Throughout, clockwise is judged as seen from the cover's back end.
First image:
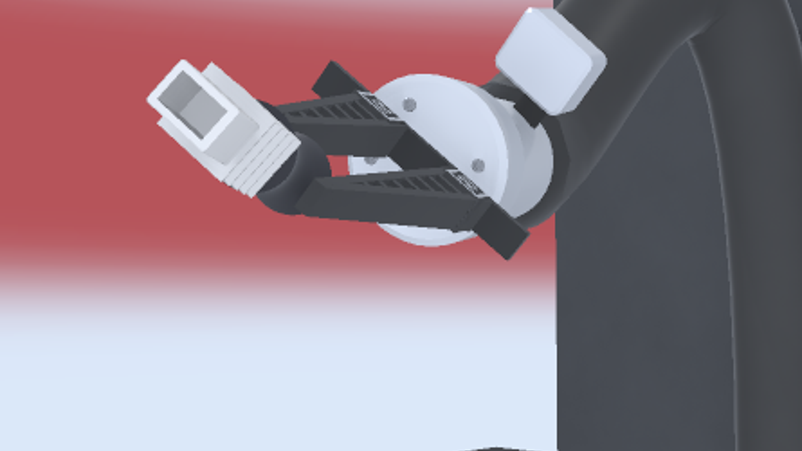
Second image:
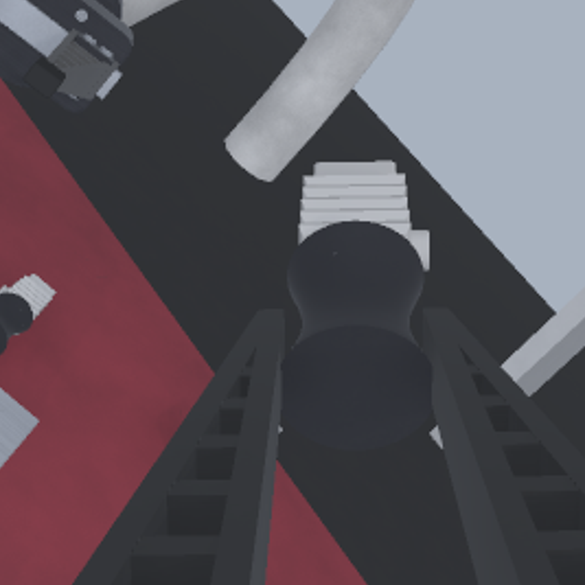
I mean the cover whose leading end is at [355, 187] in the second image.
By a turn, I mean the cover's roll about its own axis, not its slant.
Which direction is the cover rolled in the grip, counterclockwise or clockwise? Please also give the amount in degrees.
counterclockwise, 2 degrees
